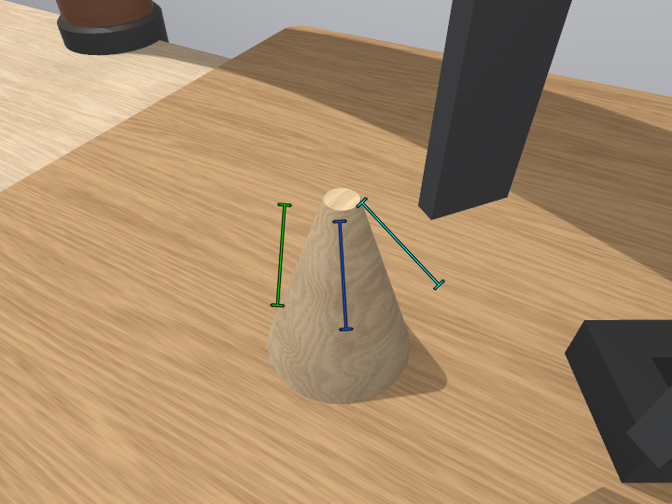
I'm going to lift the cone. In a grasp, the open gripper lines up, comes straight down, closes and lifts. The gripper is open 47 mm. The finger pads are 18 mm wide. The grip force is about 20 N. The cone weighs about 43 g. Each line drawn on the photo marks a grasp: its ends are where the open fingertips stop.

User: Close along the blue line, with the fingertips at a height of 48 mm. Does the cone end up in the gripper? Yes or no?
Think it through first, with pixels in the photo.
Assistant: Open fingertips: (346, 329) and (339, 221)
Way in: clear.
The fingers overlap it by 22 mm from their tips.
Width at the pads: 25 mm
Once gripped, the pads press on it about 20° from head-on.
Weight: about 43 g
Center of mass: (339, 304), 0 mm horizontally from the middle of where it's gripped
The pads can hold that.
Answer: Yes
